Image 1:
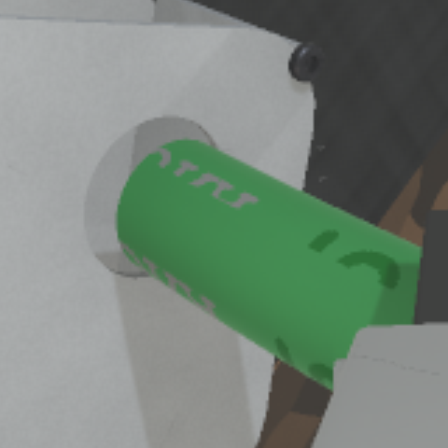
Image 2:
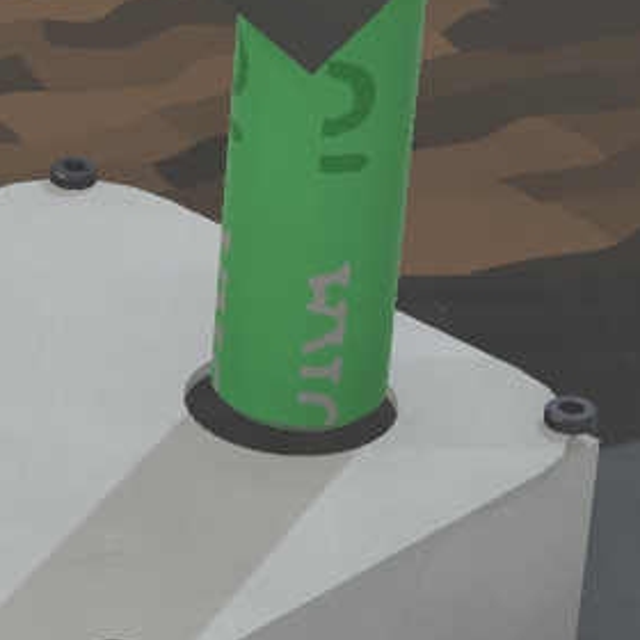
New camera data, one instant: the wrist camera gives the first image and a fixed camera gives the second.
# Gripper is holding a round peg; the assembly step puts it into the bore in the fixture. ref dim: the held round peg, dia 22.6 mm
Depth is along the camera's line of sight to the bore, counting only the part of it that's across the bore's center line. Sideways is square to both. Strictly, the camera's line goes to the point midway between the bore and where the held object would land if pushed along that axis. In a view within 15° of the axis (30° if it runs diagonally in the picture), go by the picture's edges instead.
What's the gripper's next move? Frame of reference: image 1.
It's lined up and straight, so guide it straight in.
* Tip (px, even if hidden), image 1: (167, 202)
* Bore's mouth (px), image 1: (156, 198)
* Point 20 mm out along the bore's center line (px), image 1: (236, 246)
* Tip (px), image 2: (297, 394)
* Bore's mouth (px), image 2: (290, 400)
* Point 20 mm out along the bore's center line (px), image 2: (301, 264)
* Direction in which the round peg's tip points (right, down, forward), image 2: [-0.02, 0.86, 0.50]
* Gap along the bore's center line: 1.5 mm
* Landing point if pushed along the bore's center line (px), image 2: (296, 404)
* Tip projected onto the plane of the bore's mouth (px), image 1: (162, 199)
